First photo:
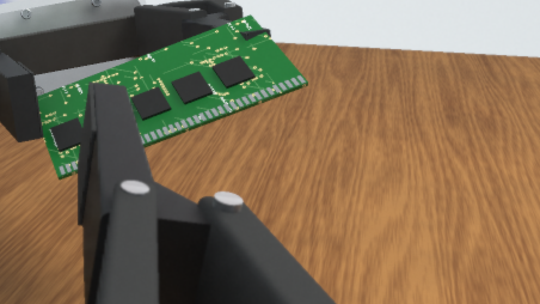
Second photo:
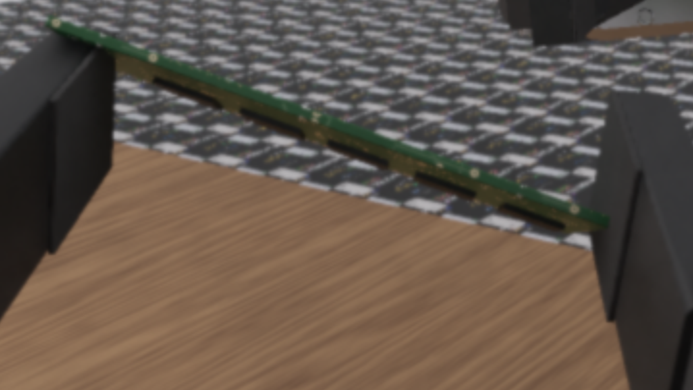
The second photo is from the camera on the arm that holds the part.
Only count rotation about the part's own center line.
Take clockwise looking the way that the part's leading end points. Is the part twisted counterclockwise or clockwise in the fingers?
clockwise
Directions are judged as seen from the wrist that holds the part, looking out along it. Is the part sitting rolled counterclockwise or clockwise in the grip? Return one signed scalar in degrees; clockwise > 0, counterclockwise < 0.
13
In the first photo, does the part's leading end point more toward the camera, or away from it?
toward
